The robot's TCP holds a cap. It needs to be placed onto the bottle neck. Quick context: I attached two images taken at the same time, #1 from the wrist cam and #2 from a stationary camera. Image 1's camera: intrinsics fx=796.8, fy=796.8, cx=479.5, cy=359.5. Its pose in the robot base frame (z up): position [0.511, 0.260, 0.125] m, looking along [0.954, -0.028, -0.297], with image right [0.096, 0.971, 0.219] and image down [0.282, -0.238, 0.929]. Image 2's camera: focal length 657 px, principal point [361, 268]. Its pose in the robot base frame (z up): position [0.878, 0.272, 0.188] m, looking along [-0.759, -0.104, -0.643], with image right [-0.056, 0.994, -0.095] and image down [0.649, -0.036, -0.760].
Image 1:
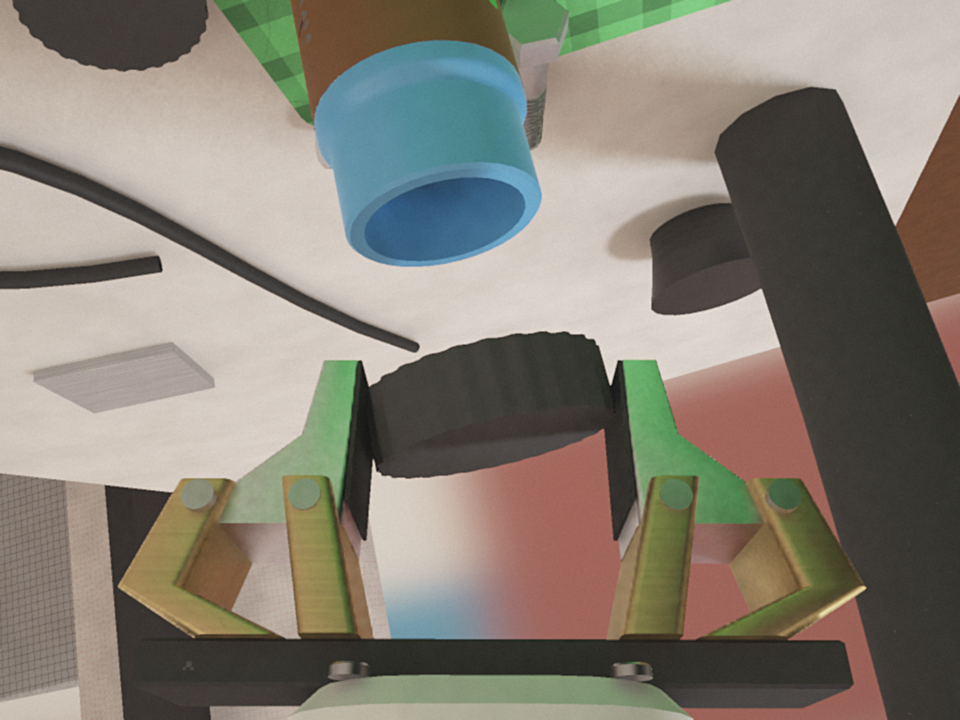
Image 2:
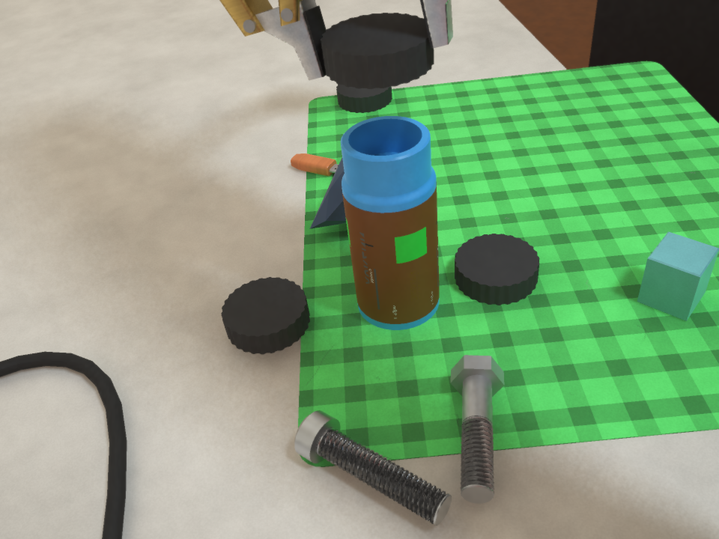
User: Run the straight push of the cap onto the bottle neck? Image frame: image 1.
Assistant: Yes. It's lined up and straight, so slide it straight on.
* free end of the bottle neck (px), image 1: [445, 222]
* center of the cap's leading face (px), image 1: [482, 378]
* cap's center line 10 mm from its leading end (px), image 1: [495, 434]
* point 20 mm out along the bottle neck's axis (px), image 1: [469, 323]
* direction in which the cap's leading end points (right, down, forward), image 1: [-0.22, -0.93, 0.30]
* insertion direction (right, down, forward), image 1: [-0.22, -0.93, 0.30]
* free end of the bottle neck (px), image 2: [385, 136]
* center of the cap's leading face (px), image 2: [379, 64]
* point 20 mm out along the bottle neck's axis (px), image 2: [381, 90]
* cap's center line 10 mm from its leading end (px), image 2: [377, 38]
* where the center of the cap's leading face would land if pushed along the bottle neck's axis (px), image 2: [385, 136]
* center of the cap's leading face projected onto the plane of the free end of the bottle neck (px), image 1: [445, 222]
